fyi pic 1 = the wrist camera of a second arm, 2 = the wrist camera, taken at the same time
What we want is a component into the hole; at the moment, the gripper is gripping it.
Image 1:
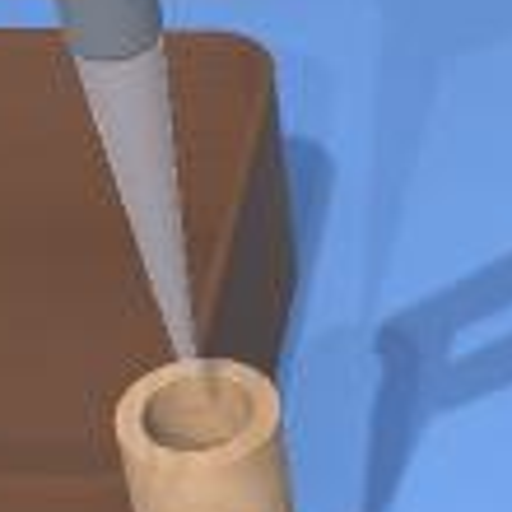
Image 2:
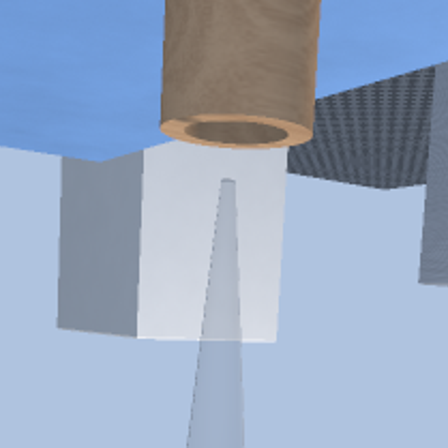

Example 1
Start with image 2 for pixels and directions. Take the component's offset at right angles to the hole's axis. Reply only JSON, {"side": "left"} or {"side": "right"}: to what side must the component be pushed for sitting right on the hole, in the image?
{"side": "right"}

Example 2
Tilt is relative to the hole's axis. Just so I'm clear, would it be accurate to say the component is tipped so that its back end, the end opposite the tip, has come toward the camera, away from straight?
No
